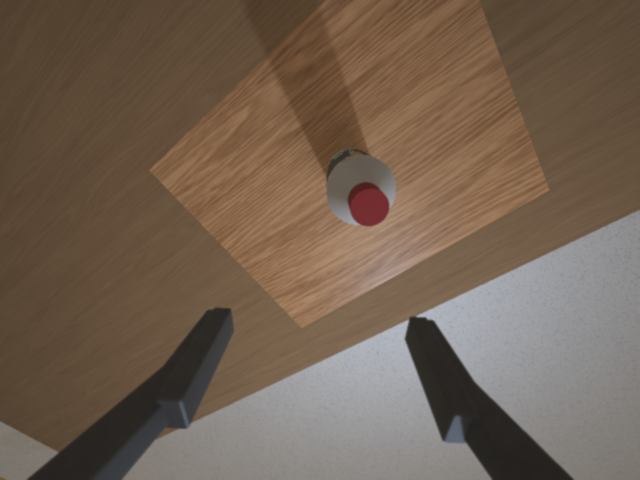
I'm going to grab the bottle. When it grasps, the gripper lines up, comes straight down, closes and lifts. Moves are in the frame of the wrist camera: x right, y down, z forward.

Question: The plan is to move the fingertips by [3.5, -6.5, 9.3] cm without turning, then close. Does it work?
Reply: Yes.

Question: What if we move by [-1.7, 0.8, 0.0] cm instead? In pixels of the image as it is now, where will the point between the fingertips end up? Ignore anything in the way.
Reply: [278, 343]

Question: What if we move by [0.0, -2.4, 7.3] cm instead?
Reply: [319, 255]

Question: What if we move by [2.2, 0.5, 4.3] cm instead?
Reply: [356, 307]

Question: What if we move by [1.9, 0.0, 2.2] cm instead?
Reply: [356, 309]
